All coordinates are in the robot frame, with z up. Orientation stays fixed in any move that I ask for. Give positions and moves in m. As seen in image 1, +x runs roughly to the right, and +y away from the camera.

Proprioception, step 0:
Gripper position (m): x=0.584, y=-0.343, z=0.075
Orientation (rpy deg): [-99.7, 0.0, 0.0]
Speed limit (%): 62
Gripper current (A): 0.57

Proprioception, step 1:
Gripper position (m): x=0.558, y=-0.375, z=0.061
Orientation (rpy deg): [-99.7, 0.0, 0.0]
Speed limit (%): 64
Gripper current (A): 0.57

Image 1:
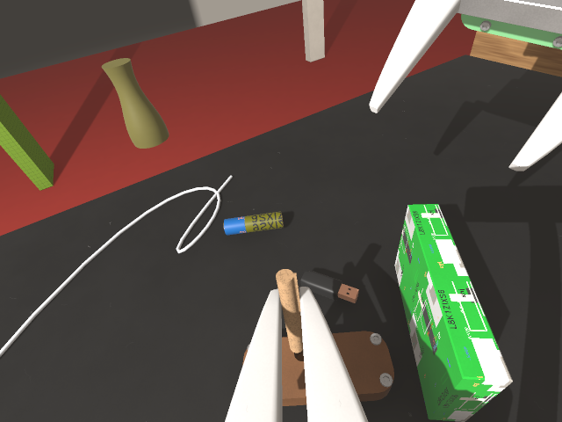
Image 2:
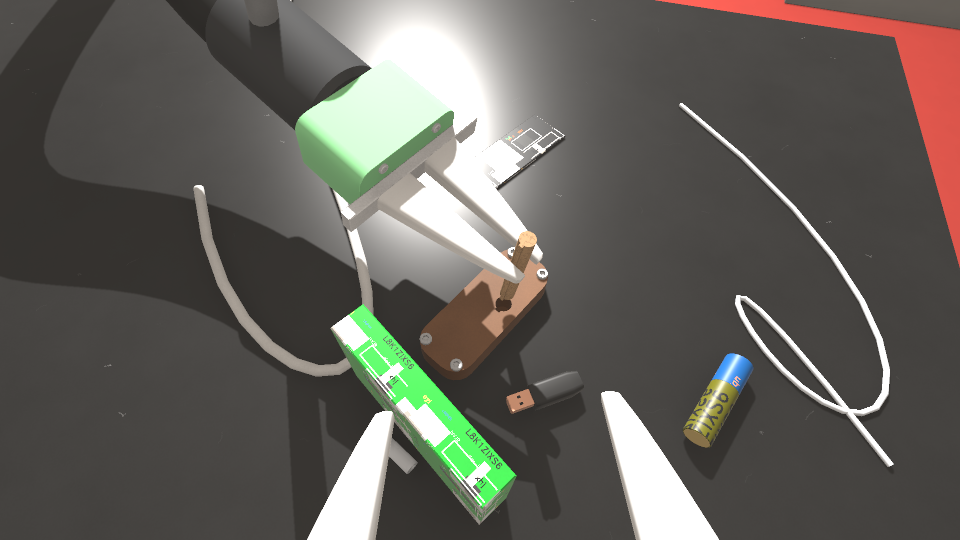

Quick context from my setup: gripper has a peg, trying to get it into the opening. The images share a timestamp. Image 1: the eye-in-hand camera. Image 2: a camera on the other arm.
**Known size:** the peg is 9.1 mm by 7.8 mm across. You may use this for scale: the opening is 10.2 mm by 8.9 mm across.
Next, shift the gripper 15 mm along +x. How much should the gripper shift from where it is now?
x=0.015, y=0.000, z=0.000
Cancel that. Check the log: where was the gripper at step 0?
x=0.584, y=-0.343, z=0.075
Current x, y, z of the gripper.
x=0.558, y=-0.375, z=0.061
